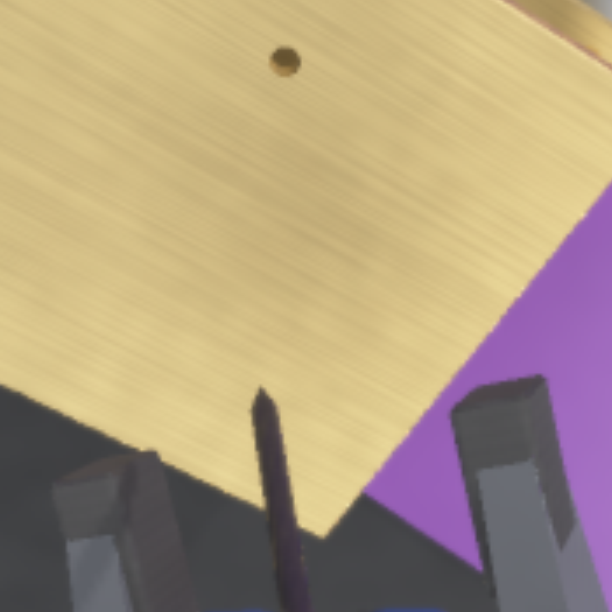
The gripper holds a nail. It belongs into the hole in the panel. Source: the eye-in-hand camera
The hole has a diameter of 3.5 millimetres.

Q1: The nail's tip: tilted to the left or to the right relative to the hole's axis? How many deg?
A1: 6° left
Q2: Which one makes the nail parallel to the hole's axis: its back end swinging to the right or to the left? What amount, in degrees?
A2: 6° left
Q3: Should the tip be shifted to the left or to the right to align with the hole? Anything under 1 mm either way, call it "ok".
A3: right
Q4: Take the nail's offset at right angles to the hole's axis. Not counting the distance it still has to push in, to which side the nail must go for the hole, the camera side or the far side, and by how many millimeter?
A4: To the camera side, 7.1 mm.
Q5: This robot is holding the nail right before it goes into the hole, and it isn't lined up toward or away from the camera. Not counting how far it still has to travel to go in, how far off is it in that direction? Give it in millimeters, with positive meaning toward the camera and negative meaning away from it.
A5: -7.1 mm
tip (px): (260, 388)
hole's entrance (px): (285, 62)
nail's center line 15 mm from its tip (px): (276, 489)
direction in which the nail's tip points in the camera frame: [-0.11, -0.63, 0.77]
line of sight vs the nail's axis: 33°
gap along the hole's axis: 5.34 cm
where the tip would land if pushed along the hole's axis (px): (270, 122)
